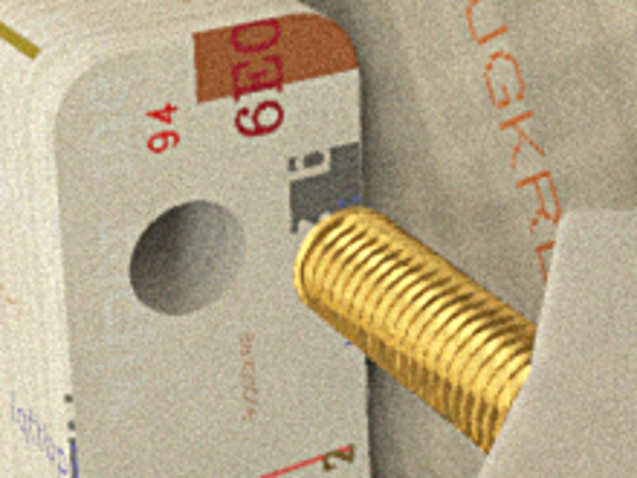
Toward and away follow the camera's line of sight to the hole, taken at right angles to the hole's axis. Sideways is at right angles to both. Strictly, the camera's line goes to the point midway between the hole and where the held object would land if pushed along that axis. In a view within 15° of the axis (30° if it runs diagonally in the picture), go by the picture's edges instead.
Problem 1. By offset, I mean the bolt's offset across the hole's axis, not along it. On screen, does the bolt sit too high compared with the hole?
Yes
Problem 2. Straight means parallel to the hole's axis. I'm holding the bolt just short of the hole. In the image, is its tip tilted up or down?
Up
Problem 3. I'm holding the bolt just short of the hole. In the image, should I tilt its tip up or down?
Down
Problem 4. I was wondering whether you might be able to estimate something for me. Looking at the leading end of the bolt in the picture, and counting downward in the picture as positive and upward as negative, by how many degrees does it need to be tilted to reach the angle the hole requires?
+1.8°
